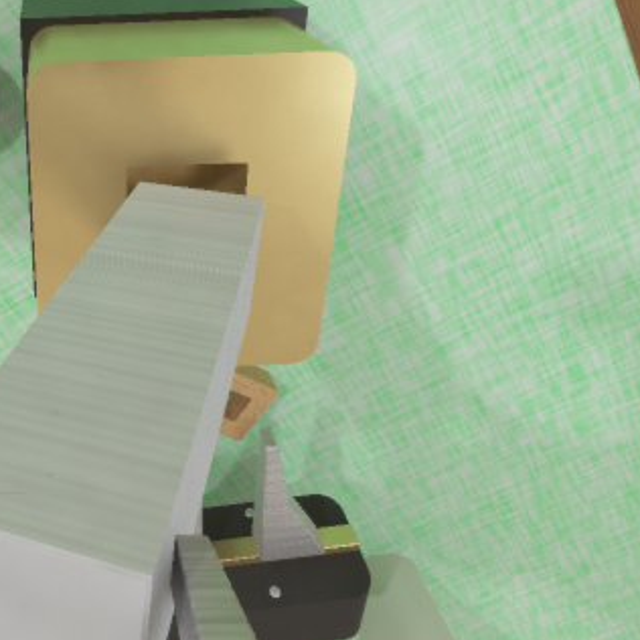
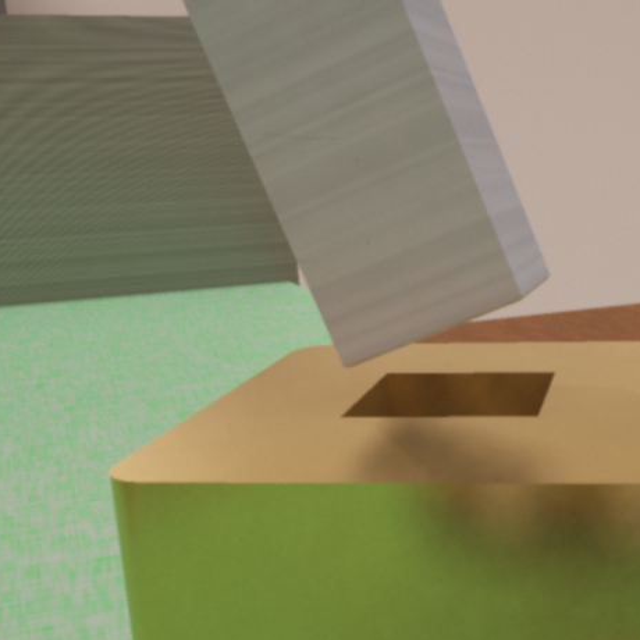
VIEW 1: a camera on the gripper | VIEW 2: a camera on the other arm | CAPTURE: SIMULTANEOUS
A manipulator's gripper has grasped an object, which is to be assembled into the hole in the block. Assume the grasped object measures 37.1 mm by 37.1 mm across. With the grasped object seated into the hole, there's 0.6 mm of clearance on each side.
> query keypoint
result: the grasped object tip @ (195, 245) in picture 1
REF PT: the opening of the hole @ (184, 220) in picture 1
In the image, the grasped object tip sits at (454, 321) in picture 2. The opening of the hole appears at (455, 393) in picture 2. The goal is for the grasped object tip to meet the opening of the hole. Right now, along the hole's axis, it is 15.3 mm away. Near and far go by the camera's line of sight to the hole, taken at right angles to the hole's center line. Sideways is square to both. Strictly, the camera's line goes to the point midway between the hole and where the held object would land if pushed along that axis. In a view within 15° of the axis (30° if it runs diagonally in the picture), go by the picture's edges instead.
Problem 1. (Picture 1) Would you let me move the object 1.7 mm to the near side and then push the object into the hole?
No. Tilt the object's back end 18 deg right and 10 deg to the far side, pivoting on its tip. Turn it 2 deg counterclockwise, as seen from its back end. Then make that move, and push it straight in.
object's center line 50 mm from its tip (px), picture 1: (160, 323)
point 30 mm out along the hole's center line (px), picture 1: (202, 263)
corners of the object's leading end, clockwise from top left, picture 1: (142, 183), (262, 199), (248, 306), (136, 286)
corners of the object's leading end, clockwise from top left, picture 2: (349, 368), (399, 337), (547, 279), (520, 300)
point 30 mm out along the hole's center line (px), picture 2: (448, 247)
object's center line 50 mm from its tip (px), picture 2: (354, 83)
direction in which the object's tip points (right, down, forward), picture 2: [0.37, 0.91, 0.16]
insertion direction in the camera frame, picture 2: [0.03, 0.97, 0.26]
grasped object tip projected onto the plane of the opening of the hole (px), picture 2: (458, 394)
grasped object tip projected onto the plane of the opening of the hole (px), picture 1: (187, 224)

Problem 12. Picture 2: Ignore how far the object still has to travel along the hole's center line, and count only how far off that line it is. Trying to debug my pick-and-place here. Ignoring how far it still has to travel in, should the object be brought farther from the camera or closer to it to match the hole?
Farther
